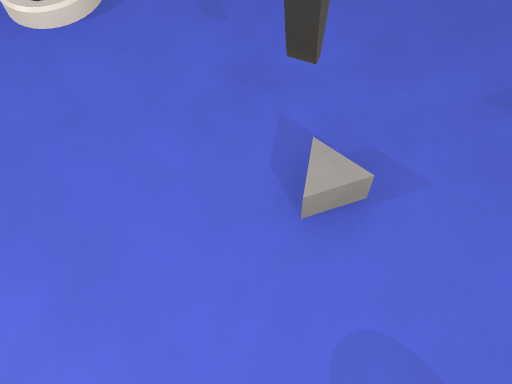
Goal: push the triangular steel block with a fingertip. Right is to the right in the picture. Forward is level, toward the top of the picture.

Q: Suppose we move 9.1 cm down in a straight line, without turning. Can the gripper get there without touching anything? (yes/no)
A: no
